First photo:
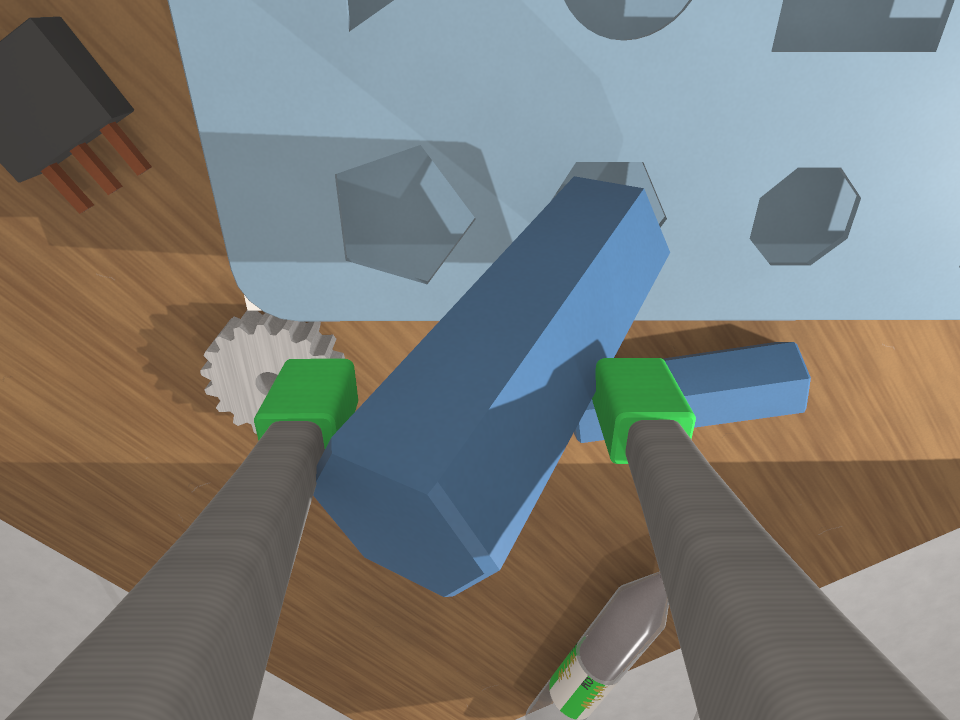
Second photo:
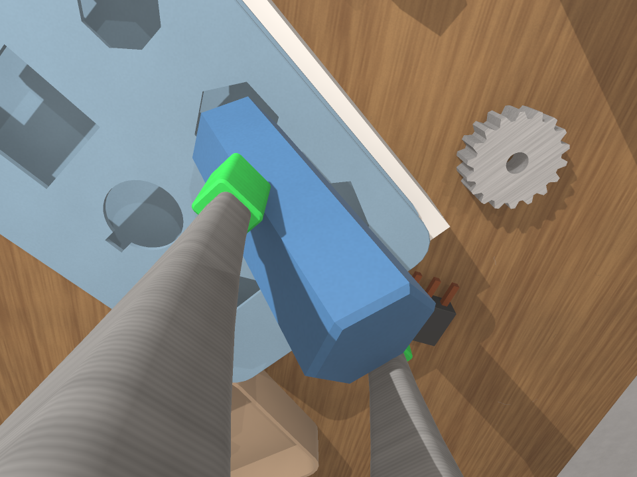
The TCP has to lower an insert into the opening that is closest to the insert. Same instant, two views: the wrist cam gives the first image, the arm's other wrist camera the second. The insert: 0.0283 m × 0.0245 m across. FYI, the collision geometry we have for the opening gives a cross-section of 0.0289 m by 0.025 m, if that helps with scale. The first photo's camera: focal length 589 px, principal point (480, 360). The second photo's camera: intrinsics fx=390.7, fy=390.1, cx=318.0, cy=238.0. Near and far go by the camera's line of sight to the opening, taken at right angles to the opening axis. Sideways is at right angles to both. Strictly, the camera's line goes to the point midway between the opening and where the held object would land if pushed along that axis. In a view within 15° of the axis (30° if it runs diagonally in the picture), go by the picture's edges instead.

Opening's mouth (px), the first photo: (603, 218)
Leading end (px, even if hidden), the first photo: (604, 235)
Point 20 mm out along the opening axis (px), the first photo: (622, 251)
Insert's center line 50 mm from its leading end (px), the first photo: (497, 383)
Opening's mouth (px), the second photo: (236, 125)
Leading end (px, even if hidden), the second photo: (235, 139)
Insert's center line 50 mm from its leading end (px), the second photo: (306, 242)
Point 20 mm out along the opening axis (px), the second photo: (225, 142)
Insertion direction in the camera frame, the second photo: [-0.03, -0.49, 0.87]
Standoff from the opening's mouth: 11.1 mm
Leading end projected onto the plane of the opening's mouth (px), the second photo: (240, 130)
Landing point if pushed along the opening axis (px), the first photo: (594, 218)
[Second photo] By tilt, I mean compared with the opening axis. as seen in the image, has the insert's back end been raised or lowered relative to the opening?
it's been lowered.
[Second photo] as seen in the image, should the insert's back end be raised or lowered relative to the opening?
it should be raised.
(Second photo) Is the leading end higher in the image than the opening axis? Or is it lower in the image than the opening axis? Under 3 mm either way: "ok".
ok
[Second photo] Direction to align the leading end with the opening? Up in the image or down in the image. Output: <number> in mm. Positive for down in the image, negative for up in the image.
-1.5
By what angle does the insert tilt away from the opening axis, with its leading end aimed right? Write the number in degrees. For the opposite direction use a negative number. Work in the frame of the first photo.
29.0
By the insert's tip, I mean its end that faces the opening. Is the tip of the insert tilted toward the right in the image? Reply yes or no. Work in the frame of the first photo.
yes
